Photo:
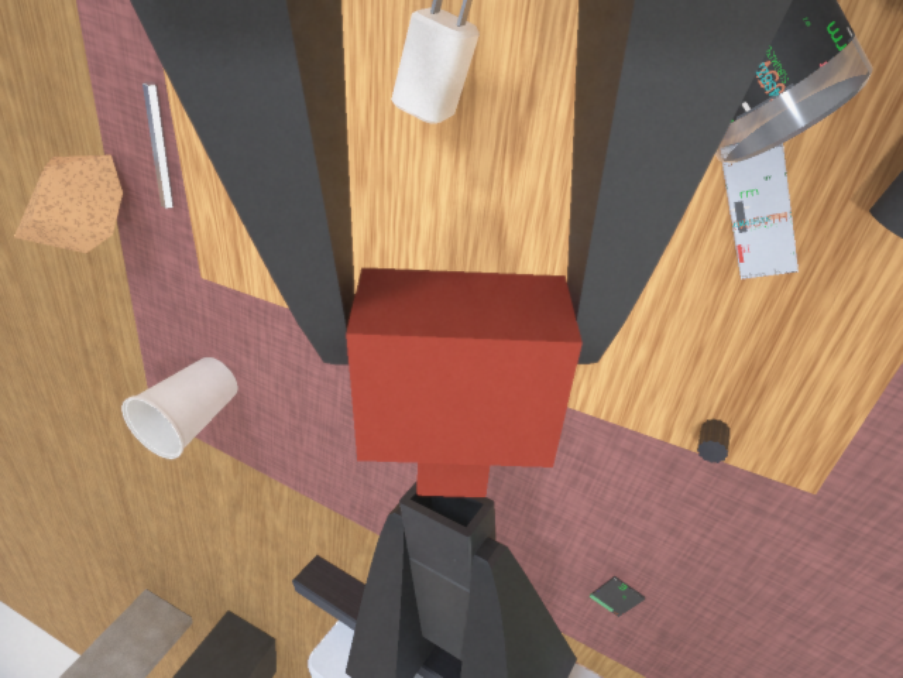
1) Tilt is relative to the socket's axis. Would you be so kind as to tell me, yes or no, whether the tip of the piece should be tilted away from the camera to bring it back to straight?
No
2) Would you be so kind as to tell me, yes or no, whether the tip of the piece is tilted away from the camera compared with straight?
Yes
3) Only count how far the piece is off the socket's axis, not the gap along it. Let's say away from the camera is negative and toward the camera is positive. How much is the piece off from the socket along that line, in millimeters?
+1.7 mm
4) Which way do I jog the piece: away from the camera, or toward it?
away
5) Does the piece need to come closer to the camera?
No.
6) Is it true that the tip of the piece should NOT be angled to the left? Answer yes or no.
yes
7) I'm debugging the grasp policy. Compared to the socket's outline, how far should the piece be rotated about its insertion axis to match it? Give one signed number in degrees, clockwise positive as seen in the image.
33°
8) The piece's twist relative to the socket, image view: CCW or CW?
CCW
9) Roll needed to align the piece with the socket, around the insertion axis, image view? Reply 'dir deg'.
cw 33
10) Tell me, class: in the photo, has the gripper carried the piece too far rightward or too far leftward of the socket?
It has carried it too far rightward.
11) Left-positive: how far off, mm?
-1.2 mm
